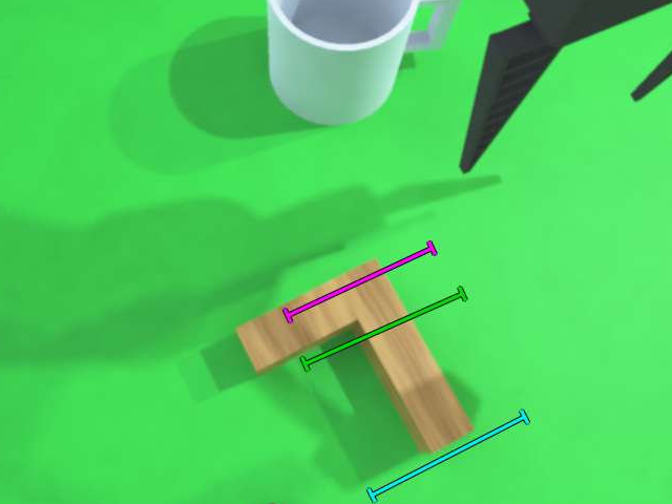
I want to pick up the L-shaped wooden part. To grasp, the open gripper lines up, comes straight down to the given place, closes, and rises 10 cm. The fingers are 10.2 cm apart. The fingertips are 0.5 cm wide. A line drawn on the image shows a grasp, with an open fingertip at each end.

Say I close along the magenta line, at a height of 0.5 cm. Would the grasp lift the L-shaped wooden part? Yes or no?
No
